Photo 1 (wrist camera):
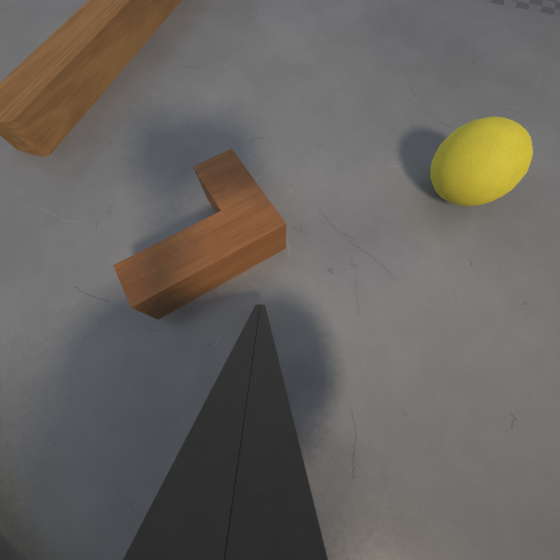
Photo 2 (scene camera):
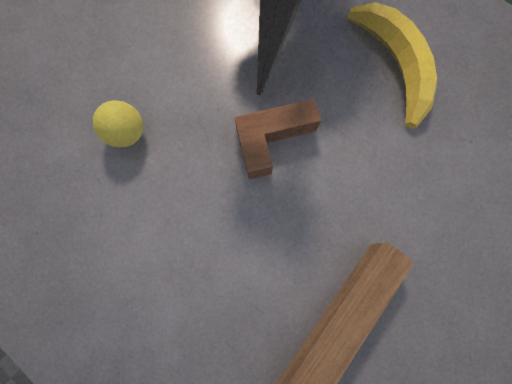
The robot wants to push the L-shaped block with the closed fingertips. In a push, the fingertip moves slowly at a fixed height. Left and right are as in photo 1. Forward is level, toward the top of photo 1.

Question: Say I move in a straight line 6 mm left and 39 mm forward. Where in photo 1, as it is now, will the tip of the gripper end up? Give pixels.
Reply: (252, 235)

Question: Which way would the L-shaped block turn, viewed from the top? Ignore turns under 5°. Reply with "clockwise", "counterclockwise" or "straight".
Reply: counterclockwise
